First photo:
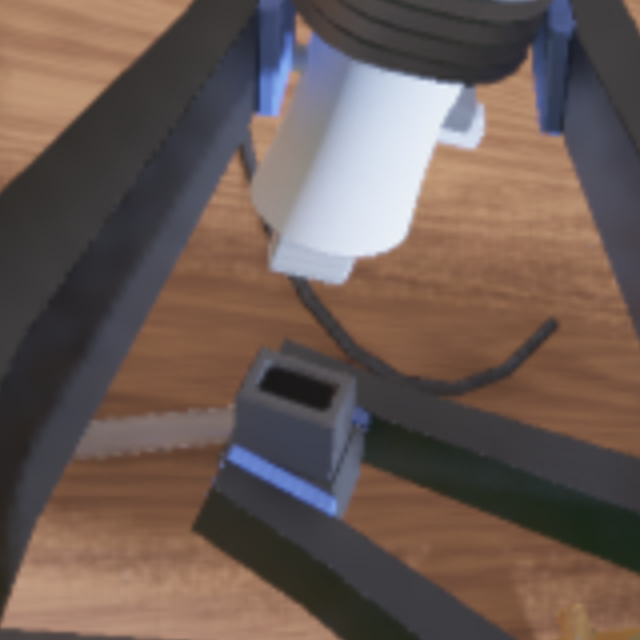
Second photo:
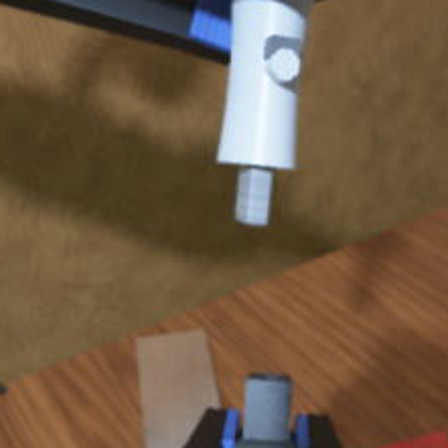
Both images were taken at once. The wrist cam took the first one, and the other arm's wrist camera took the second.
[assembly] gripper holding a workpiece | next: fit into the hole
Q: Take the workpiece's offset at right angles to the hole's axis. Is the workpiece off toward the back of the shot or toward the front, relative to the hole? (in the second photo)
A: Toward the front
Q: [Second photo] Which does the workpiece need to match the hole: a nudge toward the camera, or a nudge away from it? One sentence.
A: It needs a nudge away from the camera.
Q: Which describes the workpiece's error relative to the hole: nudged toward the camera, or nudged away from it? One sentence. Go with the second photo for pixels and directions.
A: It's nudged toward the camera.
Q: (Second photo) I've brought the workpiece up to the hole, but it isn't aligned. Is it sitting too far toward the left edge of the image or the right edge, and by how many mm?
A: The left edge, 5.4 mm
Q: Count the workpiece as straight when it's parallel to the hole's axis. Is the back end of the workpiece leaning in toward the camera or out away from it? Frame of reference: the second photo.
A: toward
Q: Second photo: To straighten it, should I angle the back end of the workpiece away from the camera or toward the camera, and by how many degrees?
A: Away from the camera, 12 degrees
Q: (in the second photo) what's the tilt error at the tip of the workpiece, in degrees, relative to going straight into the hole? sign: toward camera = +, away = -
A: -12°
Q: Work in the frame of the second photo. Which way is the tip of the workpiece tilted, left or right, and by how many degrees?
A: Left, 3 degrees
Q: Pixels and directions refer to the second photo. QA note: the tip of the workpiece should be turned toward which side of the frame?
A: Right
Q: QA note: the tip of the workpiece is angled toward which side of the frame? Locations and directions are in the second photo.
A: Left
